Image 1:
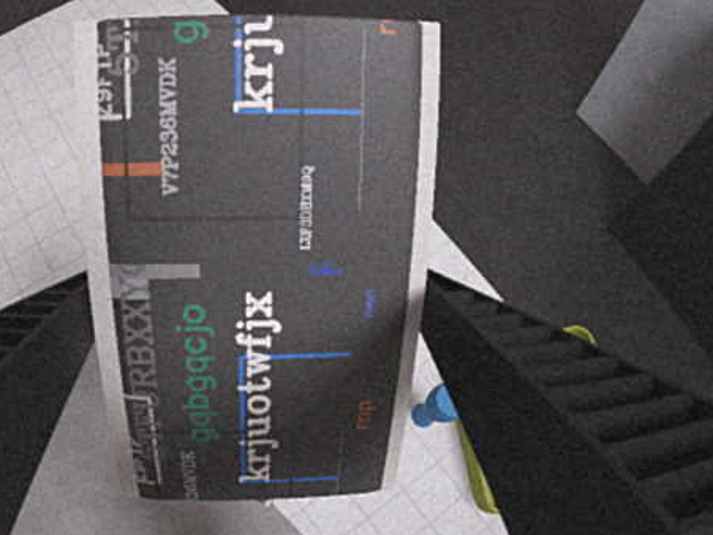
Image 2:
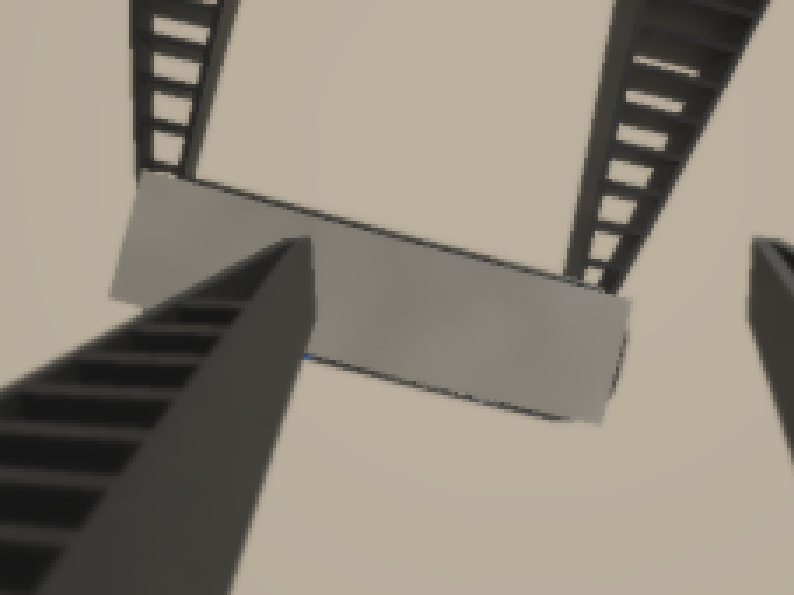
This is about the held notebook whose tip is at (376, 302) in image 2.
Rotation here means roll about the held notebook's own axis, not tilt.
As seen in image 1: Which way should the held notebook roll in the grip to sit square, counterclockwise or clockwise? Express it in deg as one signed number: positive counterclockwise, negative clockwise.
-2

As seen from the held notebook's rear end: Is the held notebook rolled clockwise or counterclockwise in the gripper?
Counterclockwise

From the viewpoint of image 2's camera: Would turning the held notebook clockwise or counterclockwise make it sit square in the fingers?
Counterclockwise

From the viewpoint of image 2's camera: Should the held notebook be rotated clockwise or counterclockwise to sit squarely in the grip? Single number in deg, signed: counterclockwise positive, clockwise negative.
+2
